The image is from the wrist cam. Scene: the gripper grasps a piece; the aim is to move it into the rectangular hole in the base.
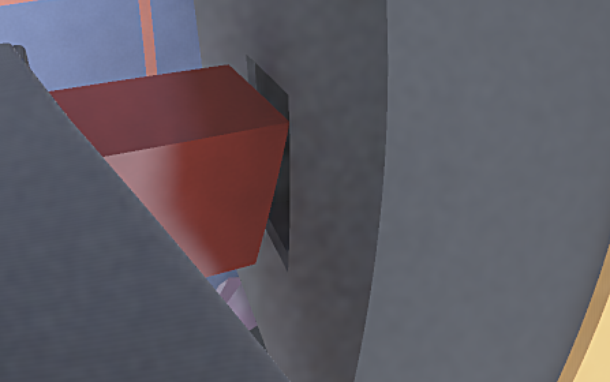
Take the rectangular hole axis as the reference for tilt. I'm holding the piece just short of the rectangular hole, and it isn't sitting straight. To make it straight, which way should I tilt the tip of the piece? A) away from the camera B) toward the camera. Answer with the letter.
B
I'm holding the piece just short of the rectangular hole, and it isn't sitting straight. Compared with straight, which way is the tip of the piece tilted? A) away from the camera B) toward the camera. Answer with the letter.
A
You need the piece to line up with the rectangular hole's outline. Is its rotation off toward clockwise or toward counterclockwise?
It's off toward clockwise.
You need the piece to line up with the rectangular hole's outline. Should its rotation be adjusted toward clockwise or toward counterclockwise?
It should be adjusted toward counterclockwise.
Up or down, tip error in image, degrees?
Up 2°
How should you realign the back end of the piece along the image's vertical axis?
Tilt it up
